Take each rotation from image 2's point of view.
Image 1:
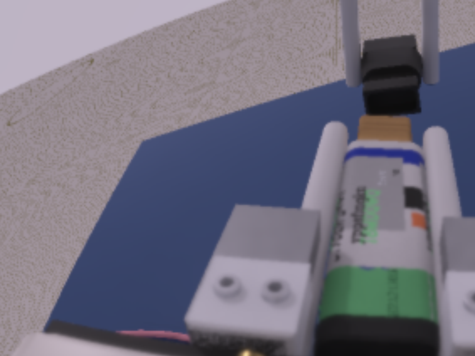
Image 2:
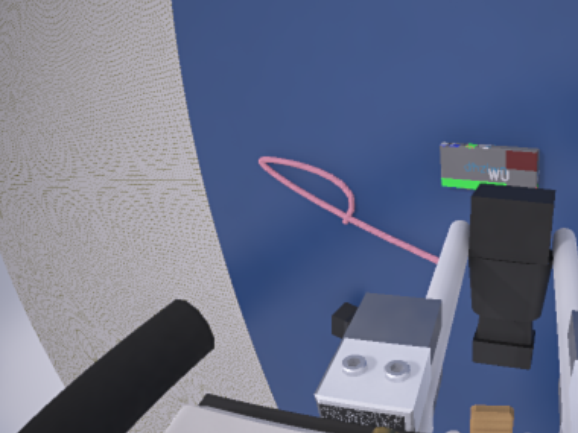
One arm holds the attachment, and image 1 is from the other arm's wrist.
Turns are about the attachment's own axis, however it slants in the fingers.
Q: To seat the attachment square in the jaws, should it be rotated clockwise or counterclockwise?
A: counterclockwise
